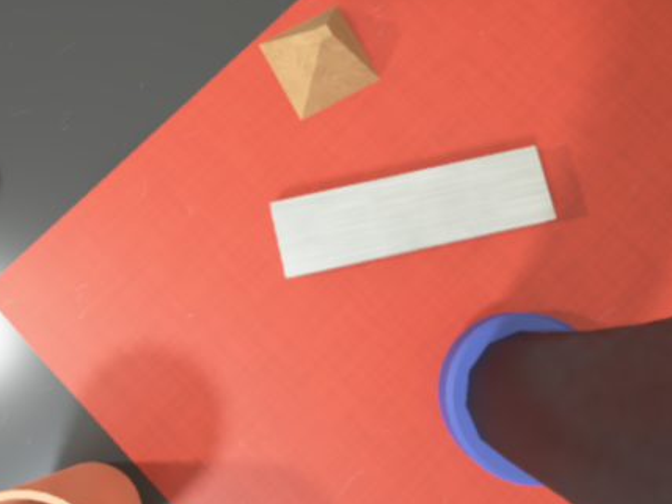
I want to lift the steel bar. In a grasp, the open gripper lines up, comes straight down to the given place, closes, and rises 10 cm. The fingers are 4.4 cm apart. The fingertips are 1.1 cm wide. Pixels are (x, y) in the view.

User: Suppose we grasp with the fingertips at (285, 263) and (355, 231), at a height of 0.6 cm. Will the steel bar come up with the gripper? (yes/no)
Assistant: no
